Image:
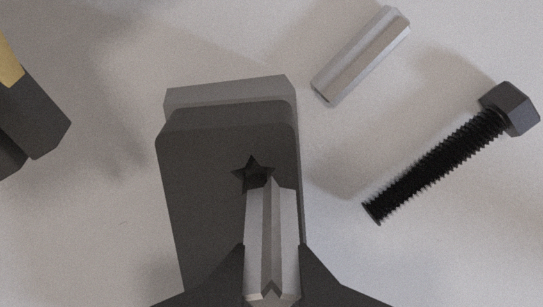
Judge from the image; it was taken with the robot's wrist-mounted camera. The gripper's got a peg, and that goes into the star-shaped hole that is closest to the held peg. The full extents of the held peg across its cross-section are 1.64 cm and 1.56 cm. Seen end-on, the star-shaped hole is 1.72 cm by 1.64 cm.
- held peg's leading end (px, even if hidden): (271, 194)
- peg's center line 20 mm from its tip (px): (271, 231)
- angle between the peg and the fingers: 0 deg
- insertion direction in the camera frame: [0.01, -0.40, 0.92]
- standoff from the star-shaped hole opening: 11.0 mm
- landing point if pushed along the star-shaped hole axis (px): (271, 180)
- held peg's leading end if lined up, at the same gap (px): (252, 190)
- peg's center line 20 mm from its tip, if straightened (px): (271, 225)
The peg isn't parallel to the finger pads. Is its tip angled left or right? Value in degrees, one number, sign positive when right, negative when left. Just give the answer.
0
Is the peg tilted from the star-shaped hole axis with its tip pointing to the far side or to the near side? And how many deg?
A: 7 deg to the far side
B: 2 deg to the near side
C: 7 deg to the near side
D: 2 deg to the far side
C
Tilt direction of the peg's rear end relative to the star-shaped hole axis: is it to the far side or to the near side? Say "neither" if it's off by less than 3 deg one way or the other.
far side
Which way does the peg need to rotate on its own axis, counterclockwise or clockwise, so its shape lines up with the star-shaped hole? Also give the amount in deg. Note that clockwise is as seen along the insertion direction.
5 deg counterclockwise
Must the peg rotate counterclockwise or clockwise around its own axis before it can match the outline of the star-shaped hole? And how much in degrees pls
5 deg counterclockwise
